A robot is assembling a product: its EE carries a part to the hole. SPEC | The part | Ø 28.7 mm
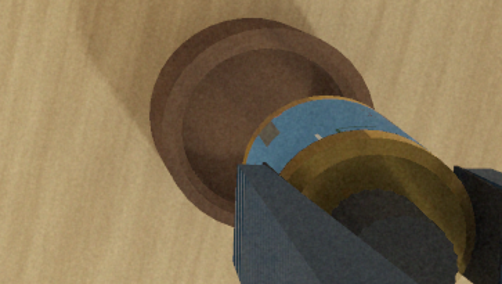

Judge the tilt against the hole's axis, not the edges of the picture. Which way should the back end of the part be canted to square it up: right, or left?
It should be canted right.
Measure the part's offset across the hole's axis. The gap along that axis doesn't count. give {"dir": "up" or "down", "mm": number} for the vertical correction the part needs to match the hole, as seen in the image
{"dir": "down", "mm": 1.8}
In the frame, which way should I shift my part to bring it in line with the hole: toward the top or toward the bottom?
bottom
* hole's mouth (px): [267, 131]
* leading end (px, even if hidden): [321, 169]
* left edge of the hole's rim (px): [183, 130]
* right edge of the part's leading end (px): [393, 172]
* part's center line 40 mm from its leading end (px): [386, 248]
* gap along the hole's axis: 35.8 mm
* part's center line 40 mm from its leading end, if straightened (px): [415, 249]
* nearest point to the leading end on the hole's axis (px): [320, 178]
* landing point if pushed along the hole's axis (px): [268, 123]
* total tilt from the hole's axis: 6°
